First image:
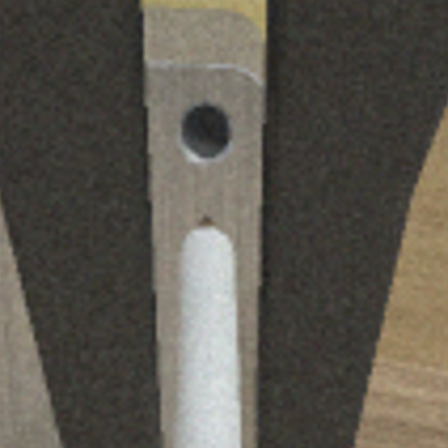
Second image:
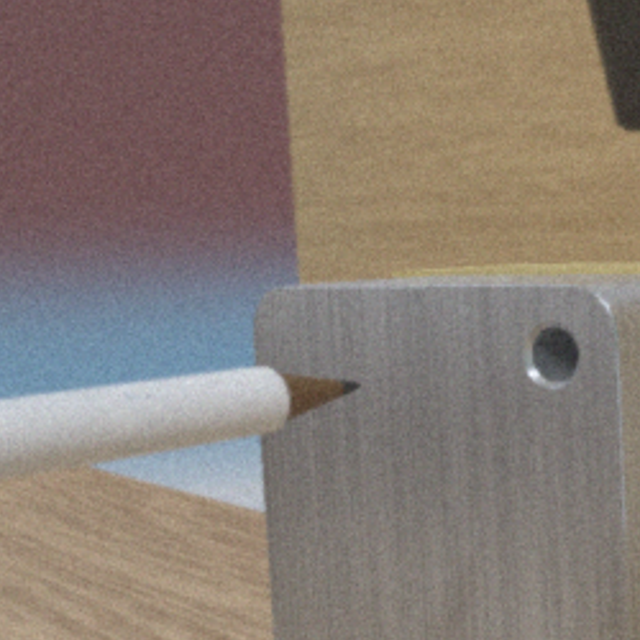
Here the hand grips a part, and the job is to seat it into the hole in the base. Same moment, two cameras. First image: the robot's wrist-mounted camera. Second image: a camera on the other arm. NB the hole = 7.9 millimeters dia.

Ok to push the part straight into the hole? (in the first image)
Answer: Yes. It's lined up and straight, so slide it straight in.
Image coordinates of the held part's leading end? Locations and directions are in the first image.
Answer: (206, 217)
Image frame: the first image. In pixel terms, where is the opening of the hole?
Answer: (205, 133)
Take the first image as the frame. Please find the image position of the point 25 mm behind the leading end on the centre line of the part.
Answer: (207, 283)
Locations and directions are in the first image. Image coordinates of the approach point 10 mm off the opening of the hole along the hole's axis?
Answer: (206, 153)
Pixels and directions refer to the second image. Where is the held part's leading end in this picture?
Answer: (358, 385)
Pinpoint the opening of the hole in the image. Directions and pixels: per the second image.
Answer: (551, 355)
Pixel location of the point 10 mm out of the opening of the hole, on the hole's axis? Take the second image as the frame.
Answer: (508, 362)
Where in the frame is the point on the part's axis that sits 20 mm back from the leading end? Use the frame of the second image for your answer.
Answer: (227, 405)
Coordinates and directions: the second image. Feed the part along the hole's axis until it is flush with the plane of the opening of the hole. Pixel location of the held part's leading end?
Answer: (551, 355)
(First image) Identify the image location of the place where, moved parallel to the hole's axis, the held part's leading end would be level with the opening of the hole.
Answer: (206, 133)
